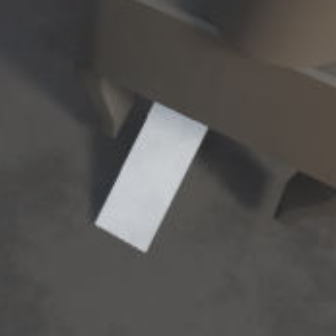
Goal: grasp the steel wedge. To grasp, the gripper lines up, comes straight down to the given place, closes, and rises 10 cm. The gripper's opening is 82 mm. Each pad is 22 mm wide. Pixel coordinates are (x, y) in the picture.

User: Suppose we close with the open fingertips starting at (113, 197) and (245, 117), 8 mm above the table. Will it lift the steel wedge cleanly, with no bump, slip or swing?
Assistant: No
